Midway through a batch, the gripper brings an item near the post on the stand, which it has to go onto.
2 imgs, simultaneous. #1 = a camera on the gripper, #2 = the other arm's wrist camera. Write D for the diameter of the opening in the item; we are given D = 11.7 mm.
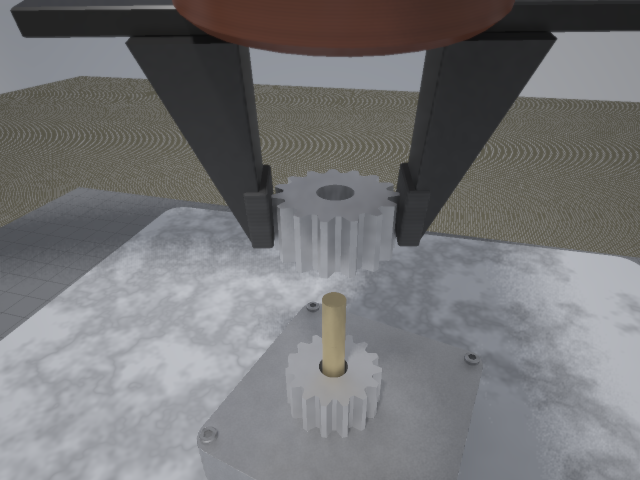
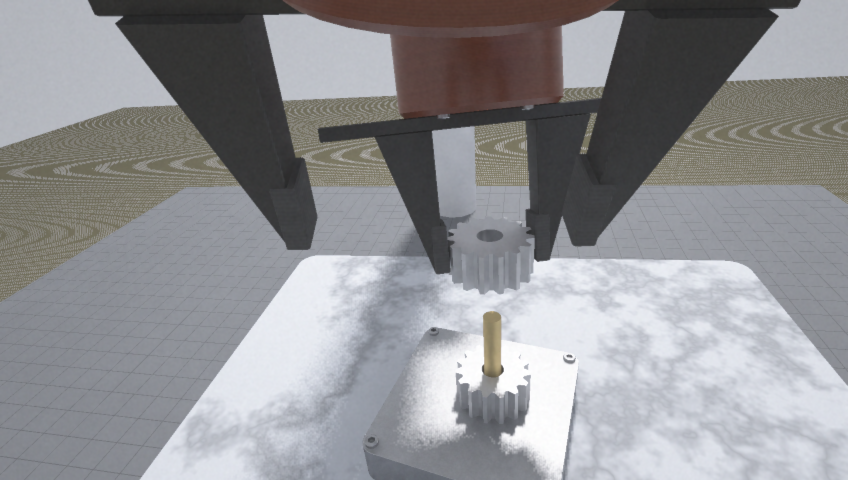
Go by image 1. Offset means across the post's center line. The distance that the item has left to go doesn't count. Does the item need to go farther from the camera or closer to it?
Farther from the camera, by 2.4 mm.
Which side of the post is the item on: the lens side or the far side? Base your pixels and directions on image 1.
the lens side
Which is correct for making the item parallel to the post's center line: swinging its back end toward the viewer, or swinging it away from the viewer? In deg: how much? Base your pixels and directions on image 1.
0 deg
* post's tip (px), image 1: (334, 299)
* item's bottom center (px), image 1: (334, 243)
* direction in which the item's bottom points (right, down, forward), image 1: [0.01, 0.86, 0.51]
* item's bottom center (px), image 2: (490, 270)
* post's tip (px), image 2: (491, 316)
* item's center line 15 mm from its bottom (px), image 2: (489, 242)
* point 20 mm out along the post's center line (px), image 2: (491, 282)
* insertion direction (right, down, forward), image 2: [0.08, 0.88, 0.48]
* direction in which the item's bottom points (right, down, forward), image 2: [0.08, 0.88, 0.48]
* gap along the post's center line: 24.9 mm
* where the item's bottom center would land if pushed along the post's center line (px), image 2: (490, 313)
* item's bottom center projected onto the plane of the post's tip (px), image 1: (334, 303)
